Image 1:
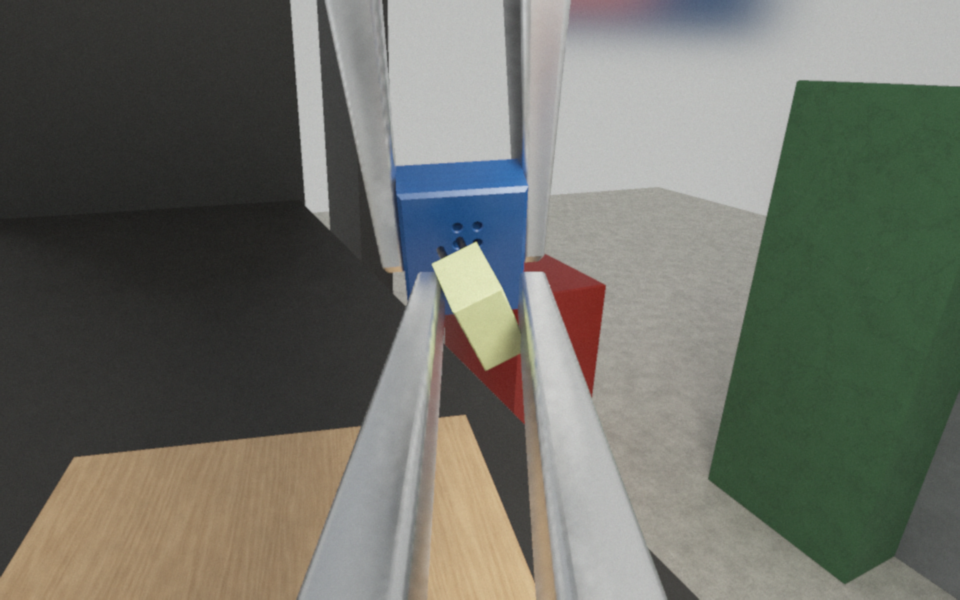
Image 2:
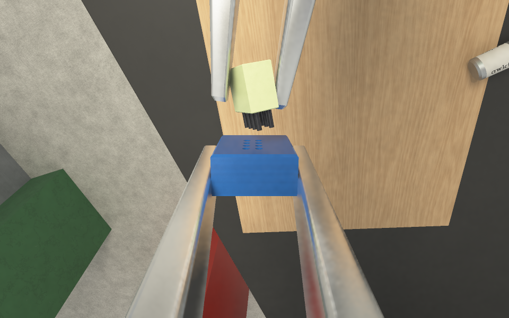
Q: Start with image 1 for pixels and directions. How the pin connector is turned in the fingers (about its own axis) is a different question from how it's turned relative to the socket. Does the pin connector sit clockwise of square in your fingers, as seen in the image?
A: No
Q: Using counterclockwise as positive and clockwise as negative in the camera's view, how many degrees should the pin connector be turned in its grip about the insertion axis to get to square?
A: -20°
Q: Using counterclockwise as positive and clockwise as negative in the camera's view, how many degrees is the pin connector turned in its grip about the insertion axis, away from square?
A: +20°
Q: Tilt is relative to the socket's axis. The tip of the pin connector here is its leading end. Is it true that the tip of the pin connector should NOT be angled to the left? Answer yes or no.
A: yes
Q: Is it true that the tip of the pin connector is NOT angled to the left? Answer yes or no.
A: no
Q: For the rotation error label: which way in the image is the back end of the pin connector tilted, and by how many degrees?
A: Right, 10°
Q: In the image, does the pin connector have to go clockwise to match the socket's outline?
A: Yes.
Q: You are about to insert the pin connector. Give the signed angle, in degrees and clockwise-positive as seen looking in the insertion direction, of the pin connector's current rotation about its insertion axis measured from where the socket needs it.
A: -20°
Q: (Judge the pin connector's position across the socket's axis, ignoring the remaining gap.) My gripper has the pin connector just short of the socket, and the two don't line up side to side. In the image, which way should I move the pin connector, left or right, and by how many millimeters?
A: Right, 2 mm
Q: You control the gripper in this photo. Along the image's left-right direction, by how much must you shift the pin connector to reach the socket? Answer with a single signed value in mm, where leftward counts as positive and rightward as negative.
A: -2 mm
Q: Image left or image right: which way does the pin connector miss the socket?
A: Image left
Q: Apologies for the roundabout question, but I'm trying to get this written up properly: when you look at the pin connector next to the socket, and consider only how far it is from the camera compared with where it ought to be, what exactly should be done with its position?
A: Move it farther from the camera
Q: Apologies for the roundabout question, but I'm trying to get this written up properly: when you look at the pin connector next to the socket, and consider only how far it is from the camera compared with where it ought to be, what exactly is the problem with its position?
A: It's too close to the camera
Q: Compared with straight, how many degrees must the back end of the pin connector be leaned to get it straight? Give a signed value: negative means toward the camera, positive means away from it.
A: -2°
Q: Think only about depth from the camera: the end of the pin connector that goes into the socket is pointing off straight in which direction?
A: Toward the camera
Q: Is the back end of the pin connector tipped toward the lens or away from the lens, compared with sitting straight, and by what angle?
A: Away from the lens, 2°
